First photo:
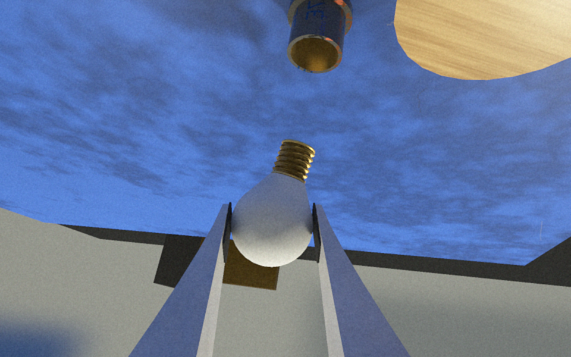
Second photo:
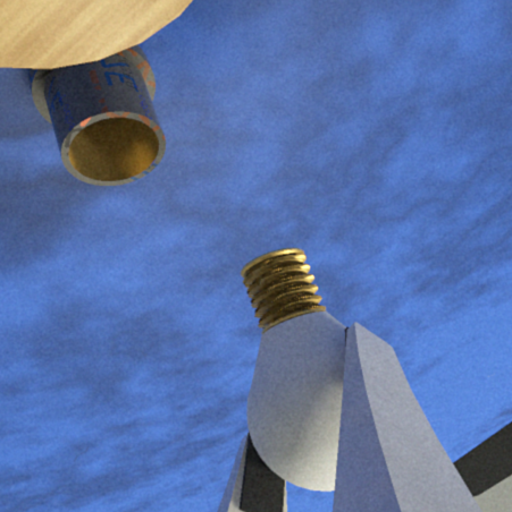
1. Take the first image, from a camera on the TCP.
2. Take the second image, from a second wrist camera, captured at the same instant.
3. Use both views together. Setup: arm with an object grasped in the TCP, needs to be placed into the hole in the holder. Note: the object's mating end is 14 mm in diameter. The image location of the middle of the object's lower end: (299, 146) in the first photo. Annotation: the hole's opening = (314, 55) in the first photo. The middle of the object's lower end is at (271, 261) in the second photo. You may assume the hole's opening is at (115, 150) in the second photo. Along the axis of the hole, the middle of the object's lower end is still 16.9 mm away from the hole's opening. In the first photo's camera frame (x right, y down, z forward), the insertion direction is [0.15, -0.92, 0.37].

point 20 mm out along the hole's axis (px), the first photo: (306, 107)
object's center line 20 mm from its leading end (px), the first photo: (282, 194)
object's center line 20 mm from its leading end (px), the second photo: (305, 353)
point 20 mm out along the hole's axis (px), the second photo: (143, 240)
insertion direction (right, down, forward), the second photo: [-0.37, -0.84, 0.41]
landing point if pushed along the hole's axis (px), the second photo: (245, 197)
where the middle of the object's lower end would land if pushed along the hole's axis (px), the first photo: (304, 109)
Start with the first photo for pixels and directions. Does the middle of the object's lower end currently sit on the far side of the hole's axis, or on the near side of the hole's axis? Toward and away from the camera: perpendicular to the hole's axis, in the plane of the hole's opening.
far side
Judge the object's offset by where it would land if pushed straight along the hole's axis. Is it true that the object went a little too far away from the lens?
Yes
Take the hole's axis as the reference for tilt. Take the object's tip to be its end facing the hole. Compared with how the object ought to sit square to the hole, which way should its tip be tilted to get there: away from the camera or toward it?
Away from the camera
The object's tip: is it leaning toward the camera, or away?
toward
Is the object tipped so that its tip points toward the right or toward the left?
Its tip points toward the right.
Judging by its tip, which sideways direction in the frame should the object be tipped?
Left
